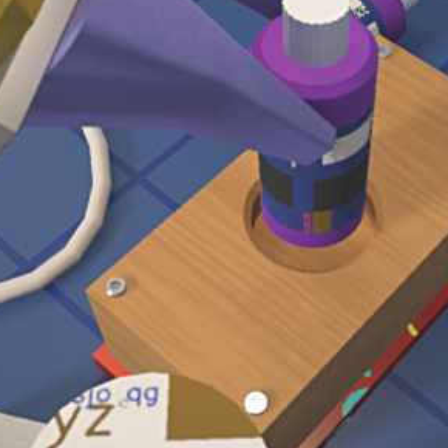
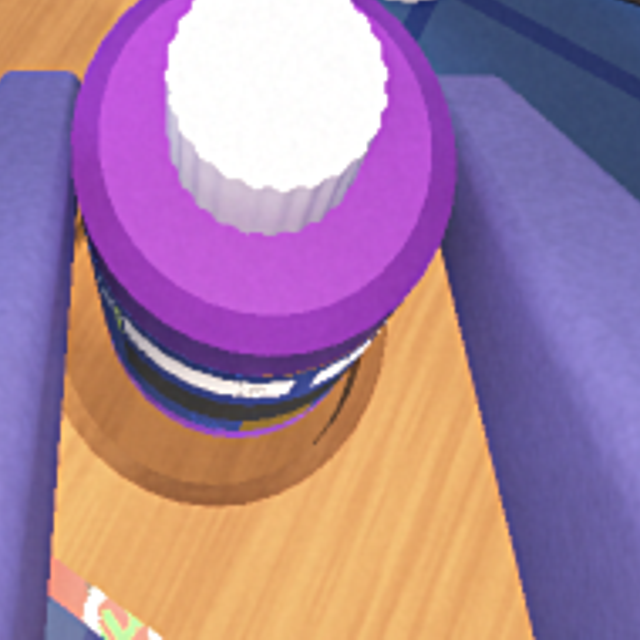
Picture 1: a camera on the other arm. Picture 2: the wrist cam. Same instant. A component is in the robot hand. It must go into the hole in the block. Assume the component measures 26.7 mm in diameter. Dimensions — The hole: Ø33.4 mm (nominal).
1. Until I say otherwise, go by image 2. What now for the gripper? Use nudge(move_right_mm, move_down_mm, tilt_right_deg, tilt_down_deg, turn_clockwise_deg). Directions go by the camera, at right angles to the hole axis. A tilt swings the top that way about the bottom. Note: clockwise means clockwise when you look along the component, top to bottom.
nudge(-1.8, 0.0, 1, -1, 0)

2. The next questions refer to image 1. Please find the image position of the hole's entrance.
(313, 212)

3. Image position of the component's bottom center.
(312, 209)

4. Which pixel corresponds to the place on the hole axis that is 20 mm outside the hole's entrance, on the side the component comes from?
(315, 166)

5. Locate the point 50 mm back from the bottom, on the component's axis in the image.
(315, 73)

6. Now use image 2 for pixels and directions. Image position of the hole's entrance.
(212, 298)

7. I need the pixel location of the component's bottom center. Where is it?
(230, 291)

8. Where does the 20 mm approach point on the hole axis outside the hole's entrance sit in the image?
(222, 257)

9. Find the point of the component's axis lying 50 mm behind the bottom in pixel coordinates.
(257, 164)

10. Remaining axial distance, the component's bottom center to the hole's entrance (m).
0.0038 m

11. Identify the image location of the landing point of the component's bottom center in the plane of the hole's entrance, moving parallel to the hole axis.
(228, 298)

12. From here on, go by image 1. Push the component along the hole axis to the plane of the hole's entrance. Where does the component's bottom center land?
(312, 217)
